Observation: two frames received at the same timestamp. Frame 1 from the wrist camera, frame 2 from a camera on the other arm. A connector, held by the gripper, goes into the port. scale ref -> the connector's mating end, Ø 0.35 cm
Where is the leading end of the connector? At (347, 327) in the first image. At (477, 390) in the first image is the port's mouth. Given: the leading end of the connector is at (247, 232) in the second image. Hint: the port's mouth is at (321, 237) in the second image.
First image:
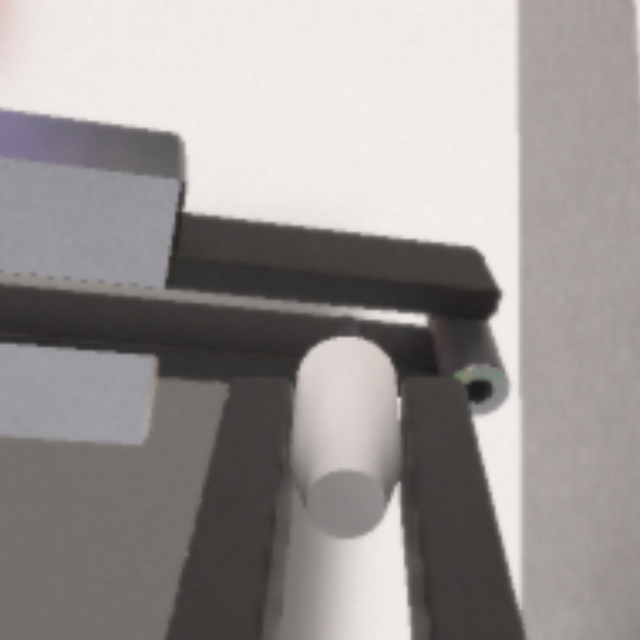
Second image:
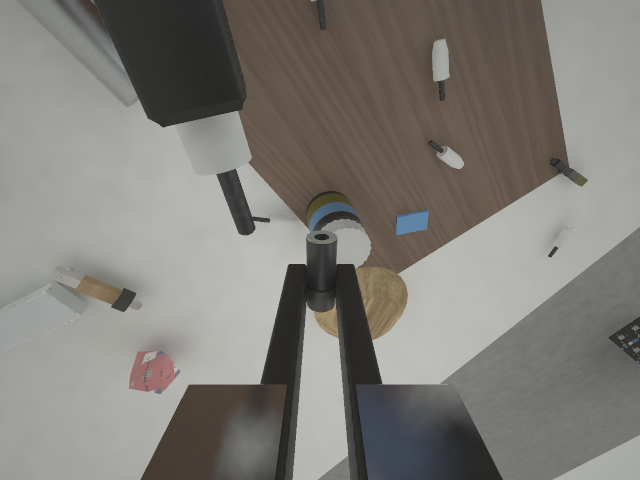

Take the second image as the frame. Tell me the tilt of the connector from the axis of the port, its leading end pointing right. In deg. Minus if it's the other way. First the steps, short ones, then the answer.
Leading end at (247, 232)
20 mm back along its center line: (210, 128)
If it were straight, that would be at (236, 124)
The difference has a component of 23.6 px left
At about 6.22 px/mm, that's 23.6 / 6.22 = 3.8 mm
Its rear end leans asin(3.8 / 20) = 11° that way, so its leading end points right
Final answer: +11
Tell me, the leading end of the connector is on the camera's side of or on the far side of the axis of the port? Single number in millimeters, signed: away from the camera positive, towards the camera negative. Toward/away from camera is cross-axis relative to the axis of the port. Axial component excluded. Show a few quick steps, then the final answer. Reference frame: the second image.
The second image: leading end at (247, 232), port at (321, 237)
The first image: leading end at (347, 327), port at (477, 390)
Let g be the gap along the axis, d the offset away from the second image's camera, and s the offset to the right in the second image
s ≈ -17.1 mm
In the second image it looks 0.8 mm out along the axis: 0.9 g + 0.43 d + 0.05 s = 0.8
In the first image it looks -12.2 mm across the axis (right is positive): 0.92 d - 0.4 s = -12.2
Solving: g = 11.7 mm, d = -20.7 mm
Final answer: -20.7
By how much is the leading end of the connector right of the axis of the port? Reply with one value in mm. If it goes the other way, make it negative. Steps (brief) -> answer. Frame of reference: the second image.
Leading end at (247, 232), port at (321, 237)
Gap along the axis ≈ 11.7 mm
Pushed straight in, it lands at (253, 281)
Its miss has a component of 68.9 px left
Scale that way ≈ 4.04 px/mm
Offset = 68.9 / 4.04 = 17.1 mm
Final answer: -17.1
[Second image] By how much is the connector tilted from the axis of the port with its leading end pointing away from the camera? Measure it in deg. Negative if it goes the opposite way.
+6
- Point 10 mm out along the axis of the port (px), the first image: (492, 439)
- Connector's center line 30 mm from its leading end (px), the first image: (346, 463)
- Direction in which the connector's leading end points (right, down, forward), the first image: [0.01, -0.34, 0.94]
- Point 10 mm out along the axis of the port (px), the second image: (322, 203)
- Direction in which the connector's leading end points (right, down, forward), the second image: [0.17, 0.83, 0.54]
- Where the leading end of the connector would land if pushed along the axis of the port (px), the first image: (340, 274)
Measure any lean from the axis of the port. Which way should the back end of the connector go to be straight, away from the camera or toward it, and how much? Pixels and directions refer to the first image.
Away from the camera, 12 degrees.
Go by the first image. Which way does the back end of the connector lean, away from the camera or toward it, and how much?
Toward the camera, 12 degrees.
